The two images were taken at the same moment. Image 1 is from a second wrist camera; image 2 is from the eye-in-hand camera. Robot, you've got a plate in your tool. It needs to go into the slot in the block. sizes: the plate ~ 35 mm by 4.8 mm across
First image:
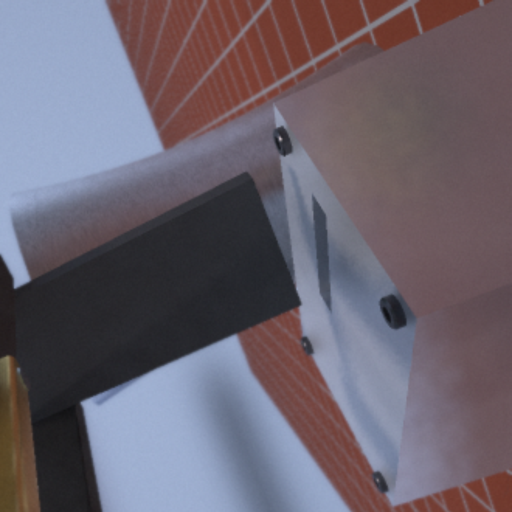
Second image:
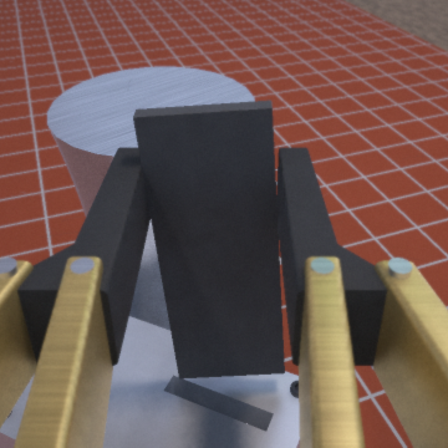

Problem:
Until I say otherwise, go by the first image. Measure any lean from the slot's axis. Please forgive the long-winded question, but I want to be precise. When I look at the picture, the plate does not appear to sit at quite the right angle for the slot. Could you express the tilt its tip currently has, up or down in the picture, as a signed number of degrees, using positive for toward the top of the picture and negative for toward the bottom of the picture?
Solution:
+3°

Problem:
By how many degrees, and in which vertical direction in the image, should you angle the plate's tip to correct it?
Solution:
3° down

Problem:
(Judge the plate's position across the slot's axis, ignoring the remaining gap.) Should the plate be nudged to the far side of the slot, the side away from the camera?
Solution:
No

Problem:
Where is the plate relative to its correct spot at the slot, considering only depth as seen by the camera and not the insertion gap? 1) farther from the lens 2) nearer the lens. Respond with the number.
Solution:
1

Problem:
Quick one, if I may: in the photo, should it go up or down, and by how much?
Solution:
Down, 7.6 mm

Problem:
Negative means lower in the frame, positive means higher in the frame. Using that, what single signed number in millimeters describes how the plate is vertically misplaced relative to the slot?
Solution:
+7.6 mm

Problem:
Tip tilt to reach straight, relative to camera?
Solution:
4° away from the camera.

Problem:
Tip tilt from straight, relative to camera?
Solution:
4° toward the camera.

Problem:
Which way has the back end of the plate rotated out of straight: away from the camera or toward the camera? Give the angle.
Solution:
Away from the camera, 4°
